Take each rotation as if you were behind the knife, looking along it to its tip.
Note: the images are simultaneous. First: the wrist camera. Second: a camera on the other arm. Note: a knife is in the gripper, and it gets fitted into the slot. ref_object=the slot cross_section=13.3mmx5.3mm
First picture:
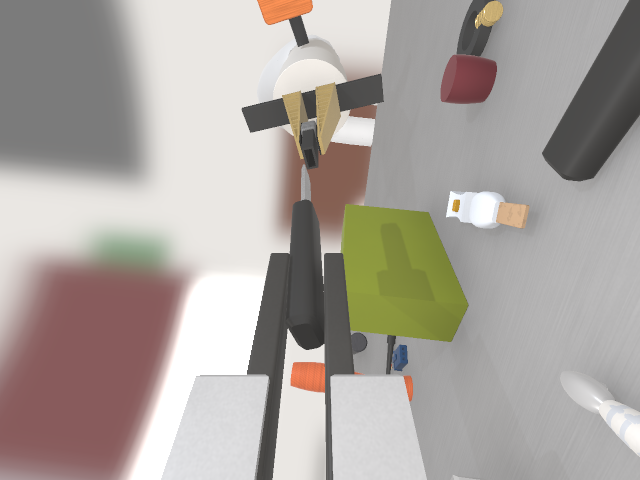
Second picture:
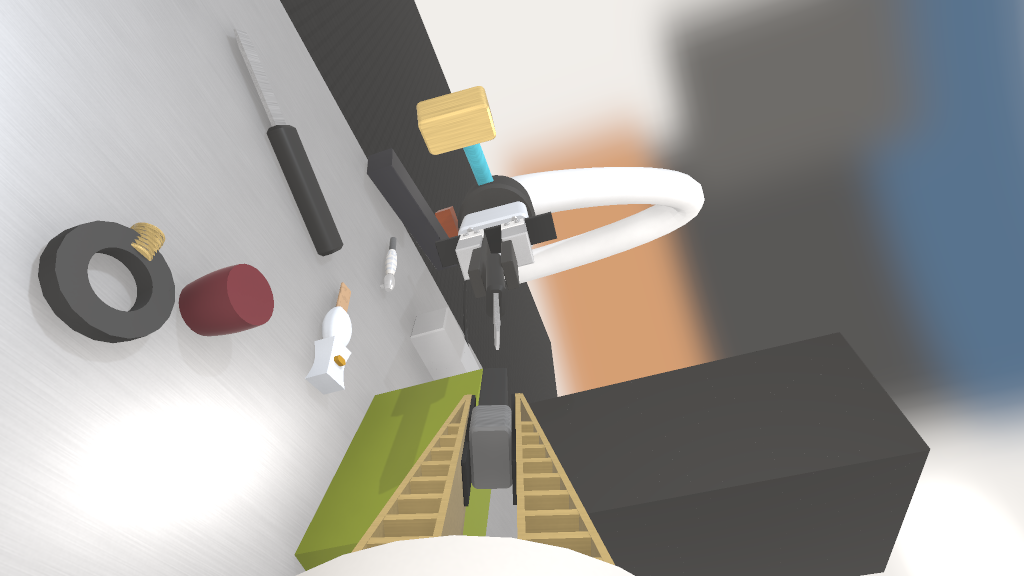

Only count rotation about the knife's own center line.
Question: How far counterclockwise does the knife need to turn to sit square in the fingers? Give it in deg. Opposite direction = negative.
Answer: -16.2

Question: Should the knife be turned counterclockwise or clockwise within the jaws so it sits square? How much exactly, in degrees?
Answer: 16.2 deg clockwise
